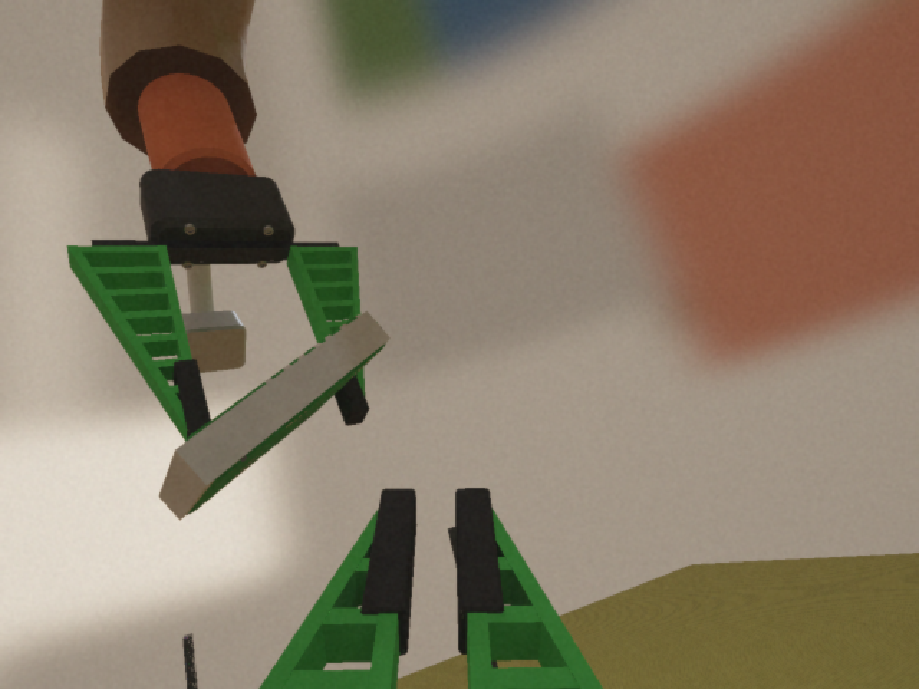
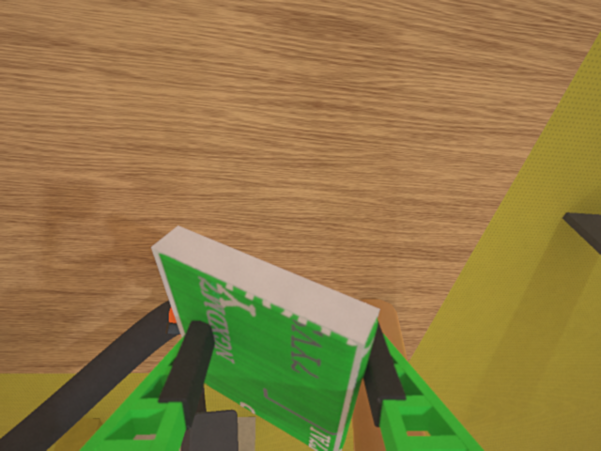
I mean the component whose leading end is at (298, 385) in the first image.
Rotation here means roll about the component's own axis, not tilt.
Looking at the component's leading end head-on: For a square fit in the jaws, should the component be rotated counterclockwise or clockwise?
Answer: Clockwise
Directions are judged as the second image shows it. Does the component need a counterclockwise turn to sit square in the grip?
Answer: Yes
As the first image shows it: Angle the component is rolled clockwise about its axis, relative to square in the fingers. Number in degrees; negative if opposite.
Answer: -29
